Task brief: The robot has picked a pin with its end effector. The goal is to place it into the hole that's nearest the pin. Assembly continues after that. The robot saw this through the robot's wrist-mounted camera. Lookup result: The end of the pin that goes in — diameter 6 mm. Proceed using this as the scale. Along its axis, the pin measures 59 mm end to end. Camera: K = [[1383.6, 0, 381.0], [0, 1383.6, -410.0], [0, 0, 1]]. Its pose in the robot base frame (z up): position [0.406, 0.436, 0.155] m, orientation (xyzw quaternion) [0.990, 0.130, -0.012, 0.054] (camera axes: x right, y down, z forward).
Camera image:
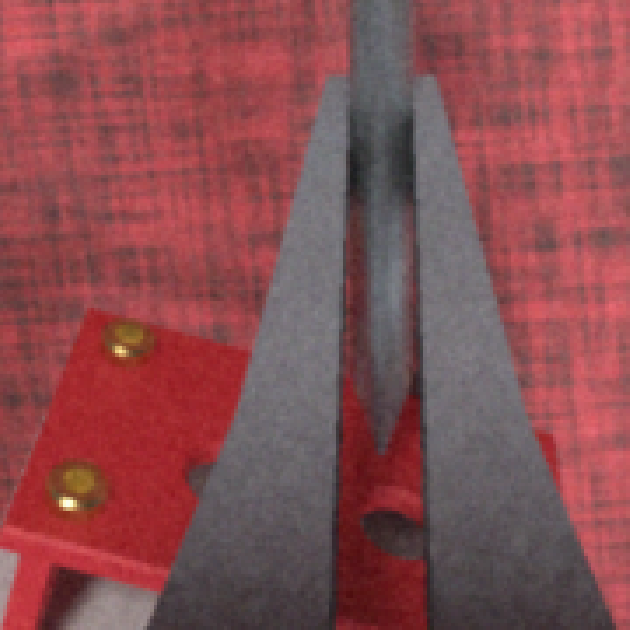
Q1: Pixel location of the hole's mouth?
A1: (399, 522)
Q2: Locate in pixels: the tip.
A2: (381, 451)
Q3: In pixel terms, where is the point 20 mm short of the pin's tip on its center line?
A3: (381, 281)
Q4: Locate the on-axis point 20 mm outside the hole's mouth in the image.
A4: (452, 341)
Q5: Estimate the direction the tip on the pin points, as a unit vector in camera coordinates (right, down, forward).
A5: [0.00, 0.97, 0.25]
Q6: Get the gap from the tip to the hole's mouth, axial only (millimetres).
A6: 7
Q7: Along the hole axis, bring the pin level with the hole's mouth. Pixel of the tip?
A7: (363, 514)
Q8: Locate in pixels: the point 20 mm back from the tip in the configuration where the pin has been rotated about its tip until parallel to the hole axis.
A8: (434, 268)
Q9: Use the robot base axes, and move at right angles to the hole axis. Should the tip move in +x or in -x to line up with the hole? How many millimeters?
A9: 4 mm +x
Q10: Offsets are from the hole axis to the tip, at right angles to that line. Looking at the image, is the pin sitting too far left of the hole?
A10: Yes
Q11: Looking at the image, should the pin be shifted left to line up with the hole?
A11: No
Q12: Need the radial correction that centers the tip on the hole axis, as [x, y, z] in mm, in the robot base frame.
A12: [3.8, 0.0, -0.3]
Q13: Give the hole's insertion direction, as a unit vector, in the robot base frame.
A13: [0.00, -1.00, 0.00]
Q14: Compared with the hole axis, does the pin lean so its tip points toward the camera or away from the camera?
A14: Away
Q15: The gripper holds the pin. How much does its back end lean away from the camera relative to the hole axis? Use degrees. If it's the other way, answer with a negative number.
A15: -11
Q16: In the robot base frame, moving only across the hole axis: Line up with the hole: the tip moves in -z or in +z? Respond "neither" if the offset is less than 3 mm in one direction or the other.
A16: neither
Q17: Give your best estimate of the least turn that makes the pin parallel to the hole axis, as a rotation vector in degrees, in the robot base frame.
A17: [-9, 0, -14]
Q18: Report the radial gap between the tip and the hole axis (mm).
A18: 4
